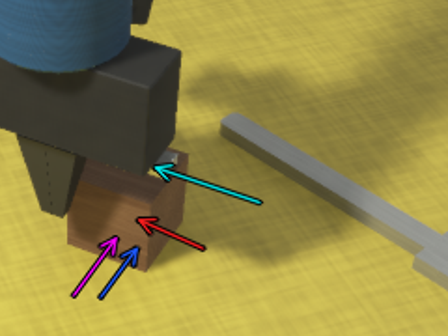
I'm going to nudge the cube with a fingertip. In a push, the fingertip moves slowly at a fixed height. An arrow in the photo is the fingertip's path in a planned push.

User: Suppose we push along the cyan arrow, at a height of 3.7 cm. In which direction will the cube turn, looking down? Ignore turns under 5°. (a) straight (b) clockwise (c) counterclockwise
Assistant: c
